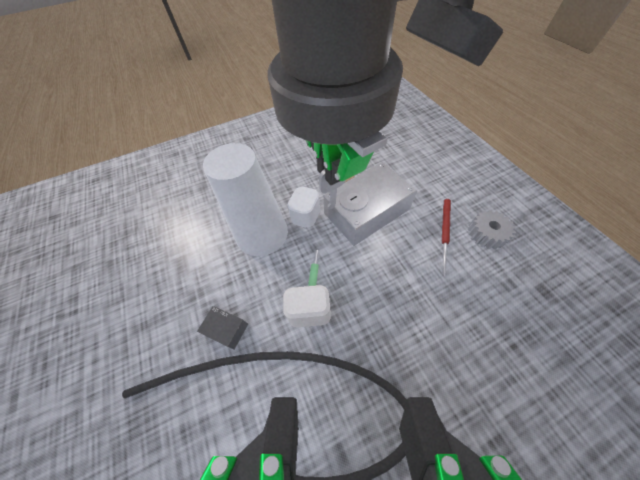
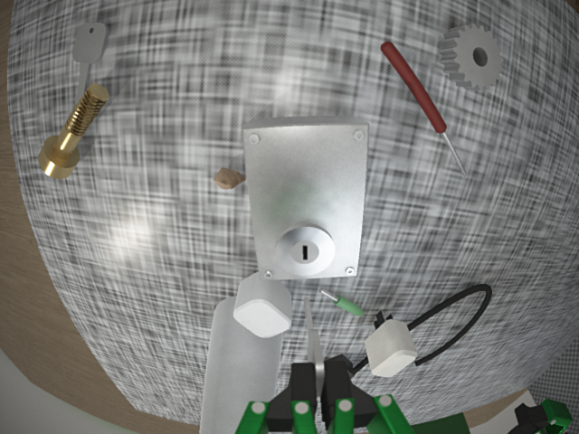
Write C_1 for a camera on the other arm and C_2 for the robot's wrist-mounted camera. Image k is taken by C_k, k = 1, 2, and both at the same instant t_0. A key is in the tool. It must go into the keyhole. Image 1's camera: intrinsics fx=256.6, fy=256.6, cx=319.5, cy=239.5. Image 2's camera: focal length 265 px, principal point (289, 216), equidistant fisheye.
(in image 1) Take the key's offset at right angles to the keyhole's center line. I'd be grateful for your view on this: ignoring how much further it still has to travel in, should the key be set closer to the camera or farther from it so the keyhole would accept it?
farther
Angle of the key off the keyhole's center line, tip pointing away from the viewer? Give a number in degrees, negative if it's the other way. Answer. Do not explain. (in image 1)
1
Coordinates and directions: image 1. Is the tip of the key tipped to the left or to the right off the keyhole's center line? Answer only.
left
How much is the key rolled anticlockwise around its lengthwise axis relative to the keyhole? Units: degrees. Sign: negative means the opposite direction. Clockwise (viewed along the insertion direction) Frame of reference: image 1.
-3
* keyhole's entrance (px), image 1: (353, 198)
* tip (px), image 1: (331, 208)
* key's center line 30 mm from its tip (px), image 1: (332, 188)
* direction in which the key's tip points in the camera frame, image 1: [0.00, 0.50, 0.87]
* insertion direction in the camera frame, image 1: [0.05, 0.51, 0.86]
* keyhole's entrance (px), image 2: (305, 252)
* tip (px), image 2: (305, 299)
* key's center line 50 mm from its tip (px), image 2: (316, 374)
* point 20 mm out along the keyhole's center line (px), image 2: (307, 277)
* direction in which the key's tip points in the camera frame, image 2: [-0.05, -0.43, 0.90]
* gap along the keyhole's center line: 5 mm
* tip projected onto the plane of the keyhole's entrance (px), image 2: (305, 293)
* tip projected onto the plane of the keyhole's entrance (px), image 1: (331, 211)
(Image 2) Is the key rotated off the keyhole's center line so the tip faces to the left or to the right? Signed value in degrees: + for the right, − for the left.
-3
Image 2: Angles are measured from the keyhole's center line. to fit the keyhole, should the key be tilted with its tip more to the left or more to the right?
right
